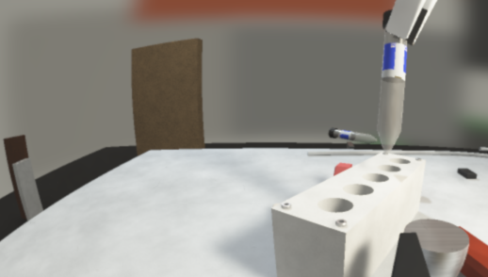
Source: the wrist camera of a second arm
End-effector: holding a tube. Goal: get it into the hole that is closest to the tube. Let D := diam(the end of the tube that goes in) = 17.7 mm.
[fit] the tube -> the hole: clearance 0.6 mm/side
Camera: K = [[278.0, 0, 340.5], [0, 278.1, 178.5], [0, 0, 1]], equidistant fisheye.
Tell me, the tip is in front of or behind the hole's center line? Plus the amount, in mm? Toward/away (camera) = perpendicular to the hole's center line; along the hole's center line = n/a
Unclear from this view: probably between 10.0 mm in front and 2.0 mm behind. I'd look again from closer, or from another side.
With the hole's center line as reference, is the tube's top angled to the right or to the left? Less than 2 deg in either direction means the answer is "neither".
neither
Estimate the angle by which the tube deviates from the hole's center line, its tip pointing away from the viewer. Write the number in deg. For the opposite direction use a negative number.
-13
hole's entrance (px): x=389, y=168
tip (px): x=386, y=151
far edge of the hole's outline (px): x=389, y=165
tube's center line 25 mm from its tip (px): x=390, y=118
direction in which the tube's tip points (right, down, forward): [-0.09, 0.99, 0.11]
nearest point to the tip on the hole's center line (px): x=390, y=150
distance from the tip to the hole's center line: 6.2 mm
